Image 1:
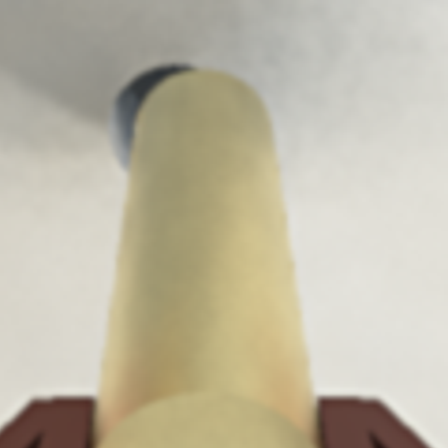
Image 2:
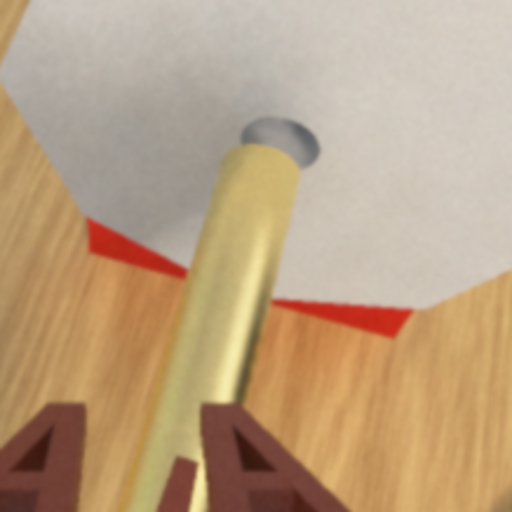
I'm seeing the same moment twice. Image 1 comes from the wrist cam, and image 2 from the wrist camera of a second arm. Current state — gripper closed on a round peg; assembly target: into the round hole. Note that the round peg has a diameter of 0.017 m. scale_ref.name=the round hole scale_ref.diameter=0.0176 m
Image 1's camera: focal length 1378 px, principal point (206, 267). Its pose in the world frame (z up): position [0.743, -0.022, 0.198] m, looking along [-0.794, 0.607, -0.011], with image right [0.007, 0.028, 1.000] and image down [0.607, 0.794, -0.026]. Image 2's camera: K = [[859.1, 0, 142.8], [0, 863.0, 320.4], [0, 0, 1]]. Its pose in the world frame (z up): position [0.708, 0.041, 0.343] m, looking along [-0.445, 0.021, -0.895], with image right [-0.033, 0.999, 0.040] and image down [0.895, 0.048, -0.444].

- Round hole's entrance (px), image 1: (175, 130)
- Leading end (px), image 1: (203, 136)
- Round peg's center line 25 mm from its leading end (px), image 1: (204, 211)
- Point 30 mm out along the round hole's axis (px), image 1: (170, 209)
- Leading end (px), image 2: (260, 171)
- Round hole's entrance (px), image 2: (279, 145)
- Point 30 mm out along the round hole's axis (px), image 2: (247, 258)
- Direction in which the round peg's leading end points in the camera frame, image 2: [0.27, -0.86, 0.44]
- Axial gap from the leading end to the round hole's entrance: 11.1 mm
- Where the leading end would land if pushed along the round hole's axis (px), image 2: (272, 131)
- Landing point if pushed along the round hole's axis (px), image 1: (204, 111)
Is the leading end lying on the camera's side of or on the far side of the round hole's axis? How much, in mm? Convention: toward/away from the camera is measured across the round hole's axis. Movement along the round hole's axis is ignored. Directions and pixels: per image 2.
3.8 mm to the camera's side
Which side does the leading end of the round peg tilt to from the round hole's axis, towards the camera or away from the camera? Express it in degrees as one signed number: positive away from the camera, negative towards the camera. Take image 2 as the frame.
0
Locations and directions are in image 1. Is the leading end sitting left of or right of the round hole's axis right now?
Right
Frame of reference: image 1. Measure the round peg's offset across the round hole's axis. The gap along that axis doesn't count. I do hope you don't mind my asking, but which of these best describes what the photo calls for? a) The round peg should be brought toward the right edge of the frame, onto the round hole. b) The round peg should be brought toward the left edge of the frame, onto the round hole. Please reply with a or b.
b
